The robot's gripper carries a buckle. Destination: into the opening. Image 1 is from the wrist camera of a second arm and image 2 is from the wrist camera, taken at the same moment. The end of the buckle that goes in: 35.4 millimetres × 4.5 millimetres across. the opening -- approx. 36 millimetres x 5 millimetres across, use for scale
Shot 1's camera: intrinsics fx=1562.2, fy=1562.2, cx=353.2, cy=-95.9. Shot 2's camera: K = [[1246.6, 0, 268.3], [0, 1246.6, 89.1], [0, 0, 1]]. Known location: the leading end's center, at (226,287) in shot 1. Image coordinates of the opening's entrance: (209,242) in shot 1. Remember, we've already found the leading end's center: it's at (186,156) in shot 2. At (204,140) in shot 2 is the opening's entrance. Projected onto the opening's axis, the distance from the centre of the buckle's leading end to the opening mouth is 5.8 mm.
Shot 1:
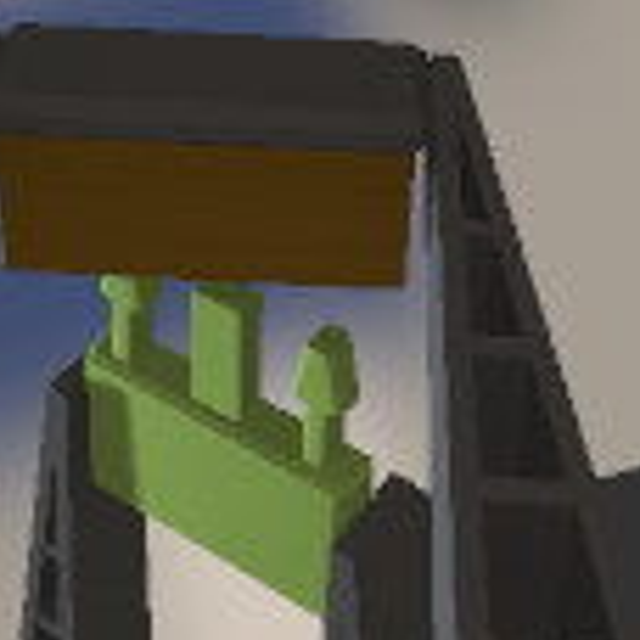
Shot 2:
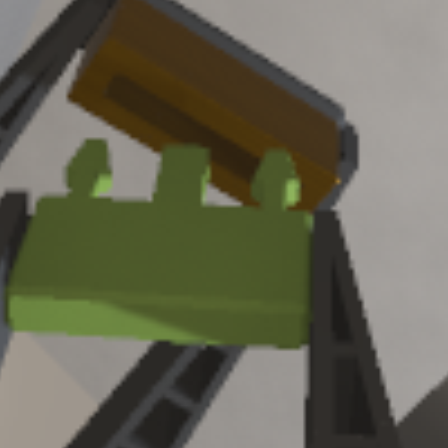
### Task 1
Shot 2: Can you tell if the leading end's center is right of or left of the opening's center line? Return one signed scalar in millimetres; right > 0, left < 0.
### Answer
-2.3

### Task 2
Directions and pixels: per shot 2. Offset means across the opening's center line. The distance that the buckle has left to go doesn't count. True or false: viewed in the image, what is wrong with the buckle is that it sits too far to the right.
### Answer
False

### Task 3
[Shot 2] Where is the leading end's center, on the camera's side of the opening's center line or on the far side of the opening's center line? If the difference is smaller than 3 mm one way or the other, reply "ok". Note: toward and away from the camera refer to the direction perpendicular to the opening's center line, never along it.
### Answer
ok

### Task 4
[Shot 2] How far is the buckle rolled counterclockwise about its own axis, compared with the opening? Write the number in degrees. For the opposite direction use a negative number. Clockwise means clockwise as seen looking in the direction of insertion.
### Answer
+32

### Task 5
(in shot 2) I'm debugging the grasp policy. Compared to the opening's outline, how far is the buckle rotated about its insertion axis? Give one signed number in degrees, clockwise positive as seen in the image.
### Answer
-32°
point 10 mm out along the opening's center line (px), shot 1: (209,309)
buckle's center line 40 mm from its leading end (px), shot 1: (223,529)
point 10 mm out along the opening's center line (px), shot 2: (198,173)
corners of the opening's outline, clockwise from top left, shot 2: (117,71), (304,185), (286,206), (100,94)
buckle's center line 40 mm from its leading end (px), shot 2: (156,317)
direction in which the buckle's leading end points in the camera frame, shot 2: [0.04, -0.47, 0.88]
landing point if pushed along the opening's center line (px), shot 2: (190,137)
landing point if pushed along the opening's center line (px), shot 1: (226,248)
